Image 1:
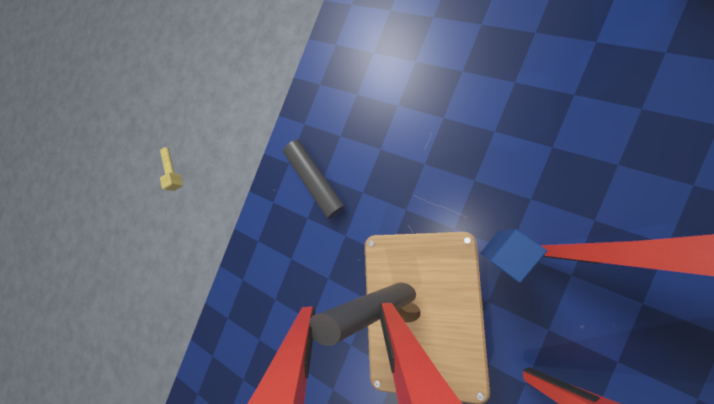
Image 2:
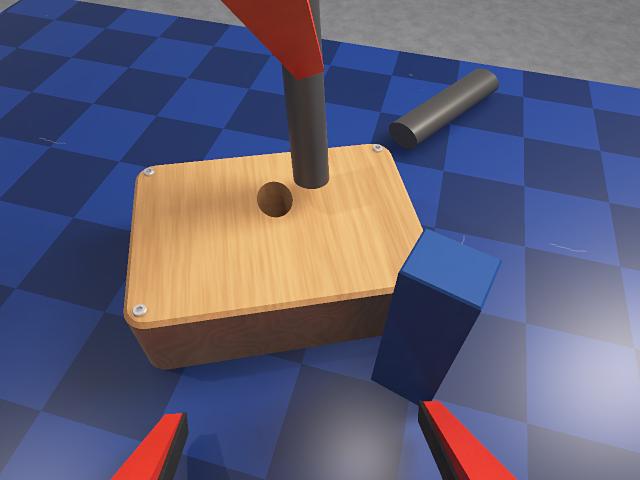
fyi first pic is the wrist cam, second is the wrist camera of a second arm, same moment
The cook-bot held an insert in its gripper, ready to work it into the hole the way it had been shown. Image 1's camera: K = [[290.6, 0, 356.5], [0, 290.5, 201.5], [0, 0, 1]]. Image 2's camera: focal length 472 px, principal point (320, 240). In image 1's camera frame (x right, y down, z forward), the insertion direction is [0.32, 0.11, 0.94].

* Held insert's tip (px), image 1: (402, 292)
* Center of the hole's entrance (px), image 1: (406, 311)
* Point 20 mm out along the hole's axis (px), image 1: (400, 320)
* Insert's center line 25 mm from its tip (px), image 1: (382, 302)
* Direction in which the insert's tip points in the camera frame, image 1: [0.58, 0.05, 0.82]
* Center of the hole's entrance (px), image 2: (274, 198)
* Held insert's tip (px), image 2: (311, 177)
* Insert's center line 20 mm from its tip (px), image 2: (306, 124)
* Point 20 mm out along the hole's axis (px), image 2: (271, 157)
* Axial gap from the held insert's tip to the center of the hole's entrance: 8.8 mm
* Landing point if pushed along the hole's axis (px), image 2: (311, 194)
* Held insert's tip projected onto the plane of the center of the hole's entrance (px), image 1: (404, 290)

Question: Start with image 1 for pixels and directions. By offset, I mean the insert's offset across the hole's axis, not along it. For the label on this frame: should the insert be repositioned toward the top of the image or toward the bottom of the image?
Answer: Bottom

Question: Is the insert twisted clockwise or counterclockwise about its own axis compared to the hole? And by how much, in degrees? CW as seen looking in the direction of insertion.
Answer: 0°

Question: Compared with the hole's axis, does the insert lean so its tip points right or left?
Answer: Right

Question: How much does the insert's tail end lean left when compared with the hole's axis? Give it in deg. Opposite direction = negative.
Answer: 17

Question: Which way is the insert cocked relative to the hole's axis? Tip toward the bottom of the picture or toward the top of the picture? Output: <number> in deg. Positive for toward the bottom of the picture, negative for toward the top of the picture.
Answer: -3

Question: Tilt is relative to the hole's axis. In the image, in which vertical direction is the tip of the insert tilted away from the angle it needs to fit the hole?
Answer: Up

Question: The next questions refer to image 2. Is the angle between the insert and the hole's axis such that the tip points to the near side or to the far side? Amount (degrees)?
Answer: 17° to the near side

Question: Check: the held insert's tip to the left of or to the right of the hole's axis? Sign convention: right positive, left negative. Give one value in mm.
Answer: 13.6
